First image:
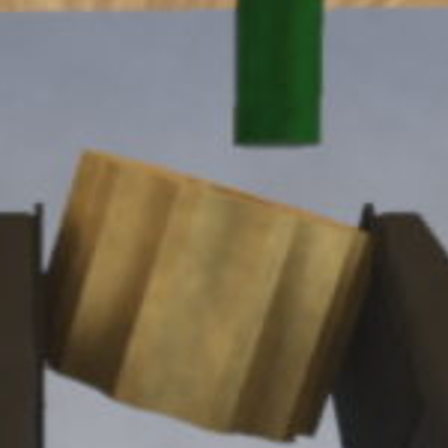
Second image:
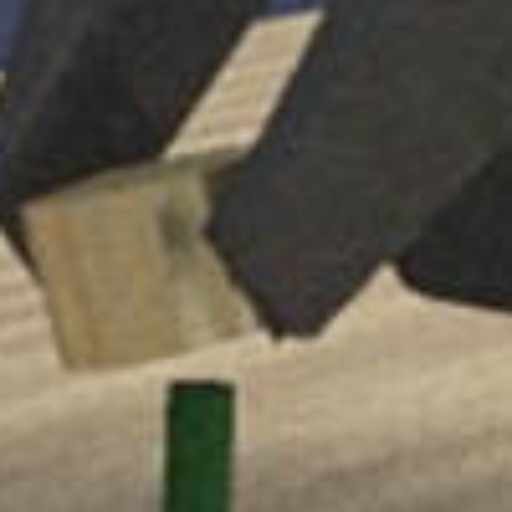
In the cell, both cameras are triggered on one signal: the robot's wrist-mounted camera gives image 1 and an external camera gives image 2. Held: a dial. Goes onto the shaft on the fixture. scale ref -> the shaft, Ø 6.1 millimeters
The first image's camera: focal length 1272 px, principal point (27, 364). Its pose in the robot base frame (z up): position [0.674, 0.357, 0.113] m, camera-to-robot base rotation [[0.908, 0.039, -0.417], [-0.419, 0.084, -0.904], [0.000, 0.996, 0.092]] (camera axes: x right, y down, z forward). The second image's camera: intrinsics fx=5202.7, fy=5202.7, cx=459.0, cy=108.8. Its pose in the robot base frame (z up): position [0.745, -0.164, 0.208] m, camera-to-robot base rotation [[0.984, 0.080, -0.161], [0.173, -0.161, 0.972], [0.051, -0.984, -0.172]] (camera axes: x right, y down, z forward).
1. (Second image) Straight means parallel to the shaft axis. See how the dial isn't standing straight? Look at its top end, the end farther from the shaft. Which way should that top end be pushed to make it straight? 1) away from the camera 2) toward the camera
2
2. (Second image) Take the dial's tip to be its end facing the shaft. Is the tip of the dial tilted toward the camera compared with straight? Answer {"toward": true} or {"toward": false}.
{"toward": true}
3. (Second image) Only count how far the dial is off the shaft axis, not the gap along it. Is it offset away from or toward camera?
Away
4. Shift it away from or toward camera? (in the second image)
Toward
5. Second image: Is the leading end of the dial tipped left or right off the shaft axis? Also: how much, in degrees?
17.2 deg right
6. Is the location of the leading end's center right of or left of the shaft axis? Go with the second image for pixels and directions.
left
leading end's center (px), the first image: (231, 192)
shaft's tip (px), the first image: (276, 144)
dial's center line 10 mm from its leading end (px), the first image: (187, 327)
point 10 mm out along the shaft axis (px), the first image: (274, 285)
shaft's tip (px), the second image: (201, 386)
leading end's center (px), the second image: (183, 337)
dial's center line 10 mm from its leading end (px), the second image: (154, 227)
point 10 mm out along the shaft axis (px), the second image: (206, 273)
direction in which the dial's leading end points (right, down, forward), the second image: [0.25, 0.96, 0.11]
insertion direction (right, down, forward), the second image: [-0.05, 0.98, 0.17]
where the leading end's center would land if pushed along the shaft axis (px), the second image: (181, 376)
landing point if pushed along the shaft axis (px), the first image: (232, 142)
